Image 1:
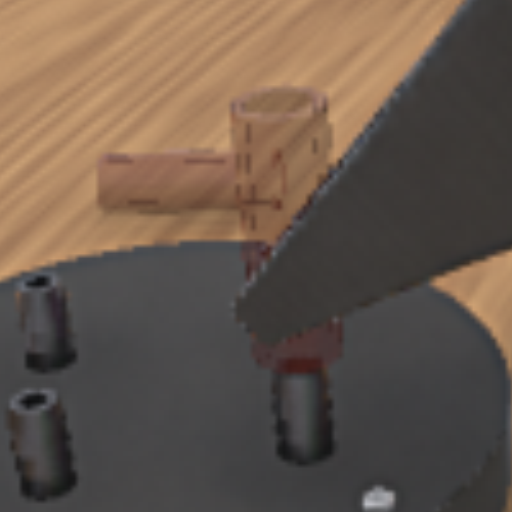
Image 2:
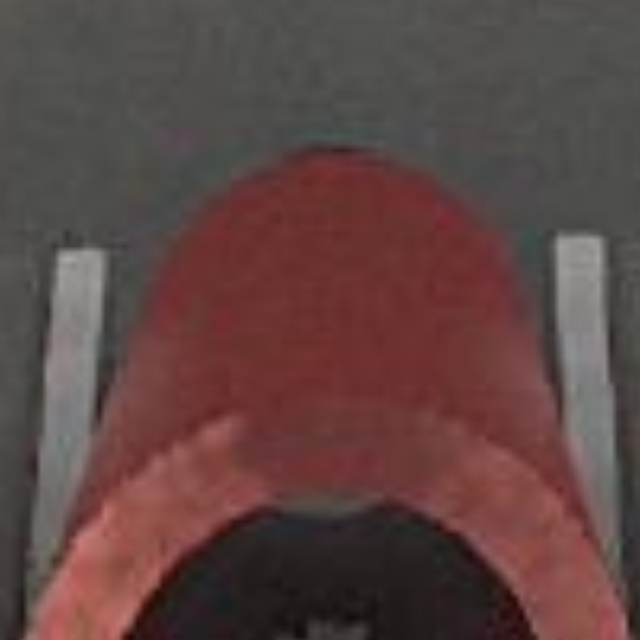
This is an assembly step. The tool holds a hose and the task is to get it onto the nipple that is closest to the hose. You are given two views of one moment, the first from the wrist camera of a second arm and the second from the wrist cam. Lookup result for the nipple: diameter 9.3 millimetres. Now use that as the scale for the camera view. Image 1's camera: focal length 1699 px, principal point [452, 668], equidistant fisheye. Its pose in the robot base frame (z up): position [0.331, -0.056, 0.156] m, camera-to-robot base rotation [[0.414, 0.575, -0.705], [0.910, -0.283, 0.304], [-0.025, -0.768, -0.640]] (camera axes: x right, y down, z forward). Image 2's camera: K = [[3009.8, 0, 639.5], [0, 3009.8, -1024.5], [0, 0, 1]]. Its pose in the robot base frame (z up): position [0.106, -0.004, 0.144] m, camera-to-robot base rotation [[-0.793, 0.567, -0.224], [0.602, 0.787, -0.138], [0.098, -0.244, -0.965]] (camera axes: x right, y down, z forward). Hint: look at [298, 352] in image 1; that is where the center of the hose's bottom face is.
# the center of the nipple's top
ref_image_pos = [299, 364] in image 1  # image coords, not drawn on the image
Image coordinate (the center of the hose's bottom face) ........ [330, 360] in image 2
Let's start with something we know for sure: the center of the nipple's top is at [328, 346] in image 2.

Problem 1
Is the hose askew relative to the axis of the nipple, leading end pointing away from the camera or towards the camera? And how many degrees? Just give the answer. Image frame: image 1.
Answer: 0 degrees

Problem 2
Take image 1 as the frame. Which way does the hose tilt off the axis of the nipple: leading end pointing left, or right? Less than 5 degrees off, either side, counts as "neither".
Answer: neither

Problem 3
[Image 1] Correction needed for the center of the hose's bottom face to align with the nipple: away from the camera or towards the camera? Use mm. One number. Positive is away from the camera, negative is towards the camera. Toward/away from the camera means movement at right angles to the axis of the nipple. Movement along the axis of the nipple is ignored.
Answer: 0.0

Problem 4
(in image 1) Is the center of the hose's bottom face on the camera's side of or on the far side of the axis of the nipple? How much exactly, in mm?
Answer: 0.0 mm
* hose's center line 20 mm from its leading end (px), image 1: [288, 232]
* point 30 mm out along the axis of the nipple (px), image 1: [284, 182]
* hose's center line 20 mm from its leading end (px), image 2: [328, 506]
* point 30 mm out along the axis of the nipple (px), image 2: [325, 580]
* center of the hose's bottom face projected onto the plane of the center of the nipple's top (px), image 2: [330, 349]
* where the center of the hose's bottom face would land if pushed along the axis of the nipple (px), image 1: [299, 364]
